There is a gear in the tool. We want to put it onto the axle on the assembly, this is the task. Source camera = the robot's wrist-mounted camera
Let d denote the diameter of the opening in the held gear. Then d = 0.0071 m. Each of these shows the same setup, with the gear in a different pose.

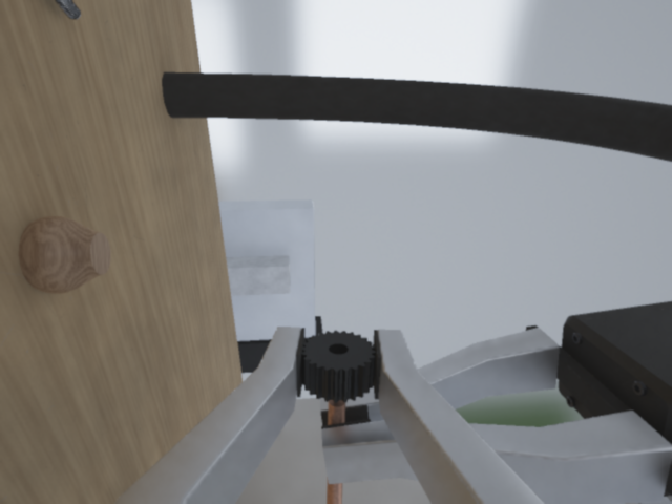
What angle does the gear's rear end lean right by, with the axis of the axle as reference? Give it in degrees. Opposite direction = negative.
0.0
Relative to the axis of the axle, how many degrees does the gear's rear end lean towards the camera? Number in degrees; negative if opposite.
0.0
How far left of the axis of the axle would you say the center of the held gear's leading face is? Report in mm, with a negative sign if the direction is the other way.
0.0
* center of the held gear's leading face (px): [337, 378]
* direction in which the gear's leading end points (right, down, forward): [-0.02, 0.94, 0.35]

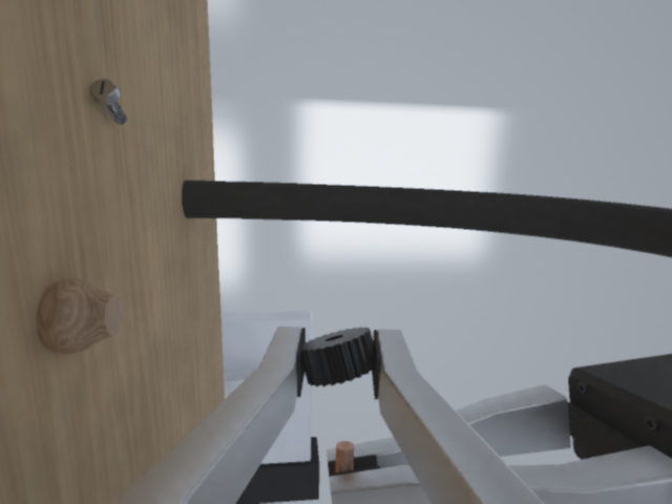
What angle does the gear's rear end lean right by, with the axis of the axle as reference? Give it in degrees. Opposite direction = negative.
-16.5
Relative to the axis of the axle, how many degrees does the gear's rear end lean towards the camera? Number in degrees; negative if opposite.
-2.8
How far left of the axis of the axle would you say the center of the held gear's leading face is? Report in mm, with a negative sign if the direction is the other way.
+1.4
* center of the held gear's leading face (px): [343, 372]
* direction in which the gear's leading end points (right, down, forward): [0.26, 0.97, 0.01]

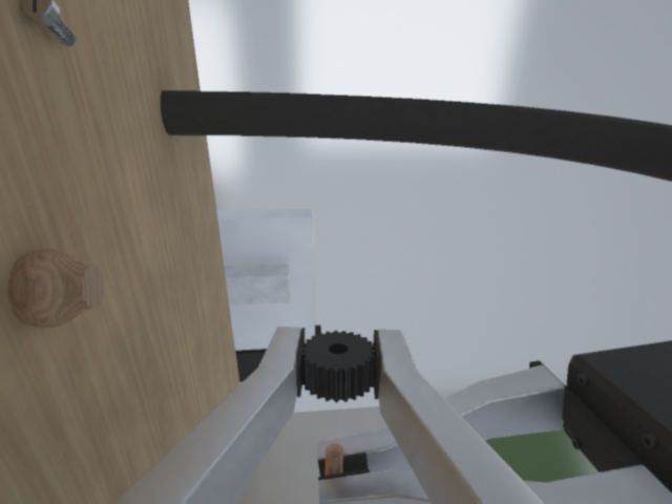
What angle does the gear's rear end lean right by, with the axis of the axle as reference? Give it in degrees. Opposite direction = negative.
-1.2
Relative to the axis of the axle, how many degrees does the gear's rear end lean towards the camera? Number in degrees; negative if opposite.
+0.4
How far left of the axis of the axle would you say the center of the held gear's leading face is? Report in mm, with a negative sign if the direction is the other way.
-0.6
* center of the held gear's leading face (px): [338, 378]
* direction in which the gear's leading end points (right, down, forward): [0.00, 0.94, 0.34]

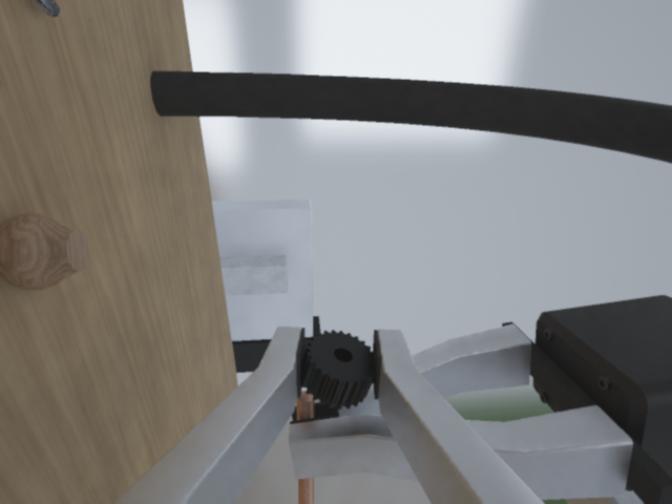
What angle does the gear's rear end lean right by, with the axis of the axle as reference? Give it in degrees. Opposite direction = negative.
+14.2
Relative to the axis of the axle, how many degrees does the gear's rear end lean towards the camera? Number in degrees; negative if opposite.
+10.2
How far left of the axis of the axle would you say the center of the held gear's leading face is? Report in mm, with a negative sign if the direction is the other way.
-10.5
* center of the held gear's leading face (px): [333, 379]
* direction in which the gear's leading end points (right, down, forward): [-0.27, 0.83, 0.48]

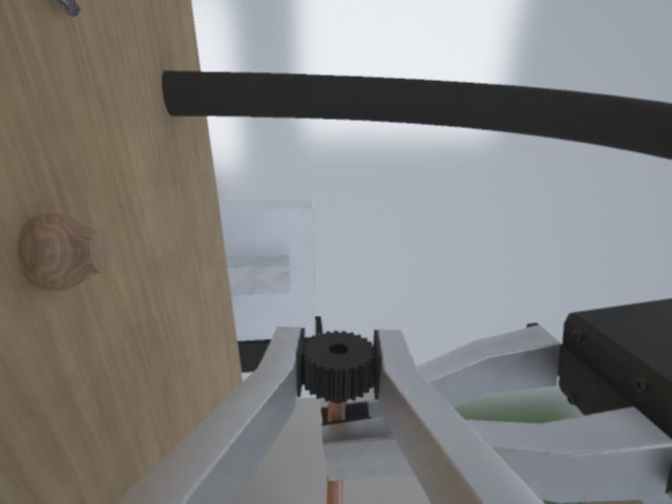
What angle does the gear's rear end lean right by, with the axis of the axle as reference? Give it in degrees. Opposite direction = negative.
0.0
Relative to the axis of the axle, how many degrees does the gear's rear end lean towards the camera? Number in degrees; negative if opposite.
0.0
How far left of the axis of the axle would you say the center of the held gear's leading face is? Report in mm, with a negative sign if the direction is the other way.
0.0
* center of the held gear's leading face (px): [337, 378]
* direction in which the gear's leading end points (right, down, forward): [-0.02, 0.94, 0.35]

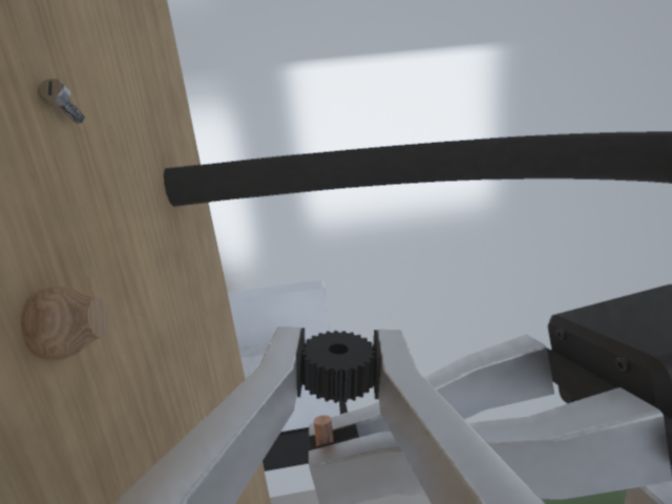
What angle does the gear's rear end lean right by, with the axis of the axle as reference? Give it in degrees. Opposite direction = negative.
+6.2
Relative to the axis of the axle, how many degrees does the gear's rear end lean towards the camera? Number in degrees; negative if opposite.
+12.2
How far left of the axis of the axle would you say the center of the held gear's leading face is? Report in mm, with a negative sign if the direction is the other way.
-7.3
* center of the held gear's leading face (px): [337, 378]
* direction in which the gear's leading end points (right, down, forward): [-0.02, 0.94, 0.35]
